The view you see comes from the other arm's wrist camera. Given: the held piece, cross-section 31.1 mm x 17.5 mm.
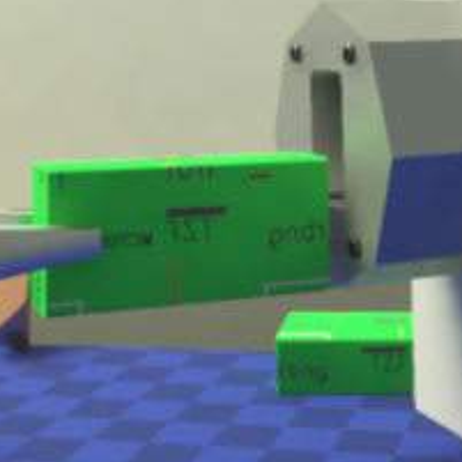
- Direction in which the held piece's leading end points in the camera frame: [0.90, 0.01, 0.43]
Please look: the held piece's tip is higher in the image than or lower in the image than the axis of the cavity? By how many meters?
Lower, 0.0191 m
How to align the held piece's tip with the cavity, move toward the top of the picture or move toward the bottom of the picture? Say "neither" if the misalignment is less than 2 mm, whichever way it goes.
Up
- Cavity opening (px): (327, 138)
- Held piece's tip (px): (314, 219)
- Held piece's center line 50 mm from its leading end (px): (106, 234)
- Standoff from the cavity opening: 0.0039 m
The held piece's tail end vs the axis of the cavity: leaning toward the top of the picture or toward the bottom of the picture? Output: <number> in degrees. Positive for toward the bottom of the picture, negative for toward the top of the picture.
-2
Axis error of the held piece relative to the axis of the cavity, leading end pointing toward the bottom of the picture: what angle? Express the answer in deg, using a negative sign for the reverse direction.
2
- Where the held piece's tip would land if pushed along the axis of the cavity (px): (328, 218)
